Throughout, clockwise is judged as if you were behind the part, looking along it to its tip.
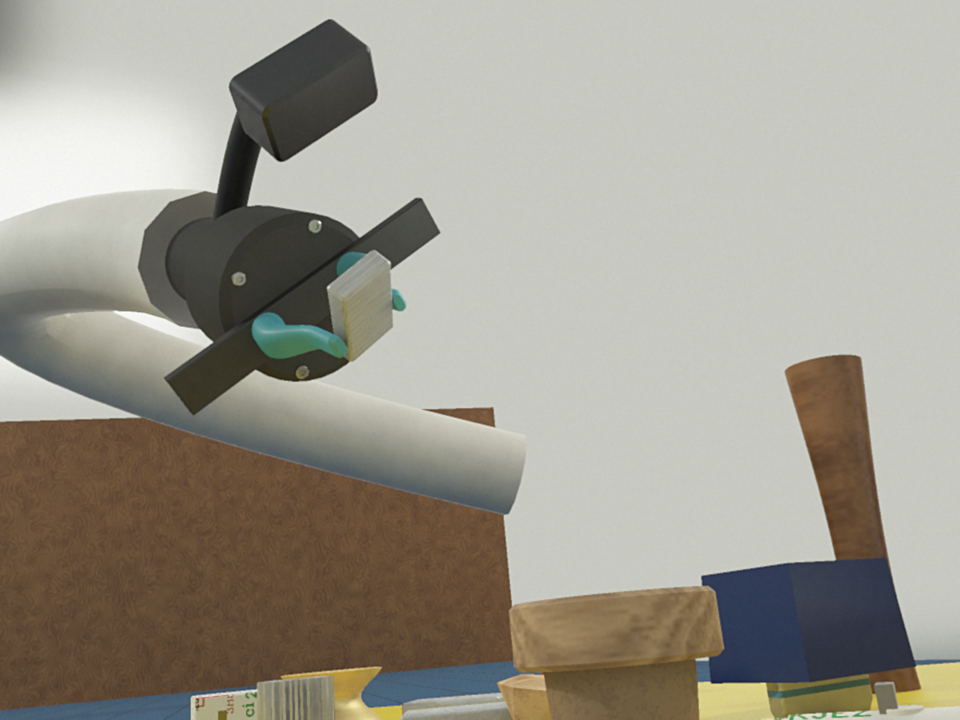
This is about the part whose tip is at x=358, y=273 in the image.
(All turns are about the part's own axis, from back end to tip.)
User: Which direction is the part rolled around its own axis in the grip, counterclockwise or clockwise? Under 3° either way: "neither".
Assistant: clockwise
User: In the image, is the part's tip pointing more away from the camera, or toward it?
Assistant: toward
